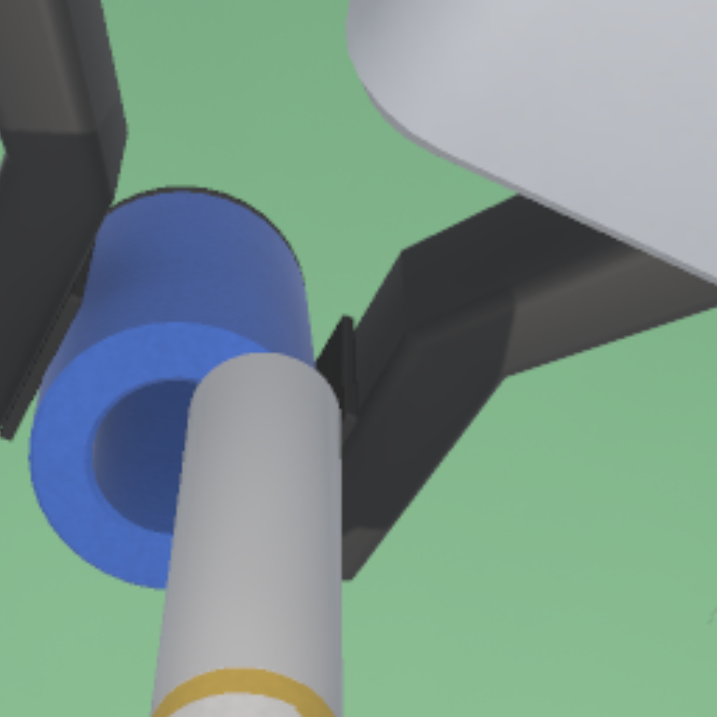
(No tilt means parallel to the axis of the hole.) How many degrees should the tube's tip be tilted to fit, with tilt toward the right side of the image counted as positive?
-3°

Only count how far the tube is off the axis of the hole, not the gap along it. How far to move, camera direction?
13.8 mm away from the camera.

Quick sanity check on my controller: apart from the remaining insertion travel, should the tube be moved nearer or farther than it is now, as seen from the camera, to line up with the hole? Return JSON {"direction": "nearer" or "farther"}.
{"direction": "farther"}

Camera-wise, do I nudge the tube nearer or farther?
farther

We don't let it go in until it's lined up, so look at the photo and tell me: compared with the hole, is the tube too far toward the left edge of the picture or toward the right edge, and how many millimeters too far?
Toward the right edge, 6.8 mm

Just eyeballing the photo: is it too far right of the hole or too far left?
It's too far right.

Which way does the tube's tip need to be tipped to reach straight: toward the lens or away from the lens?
Away from the lens, by 5°.
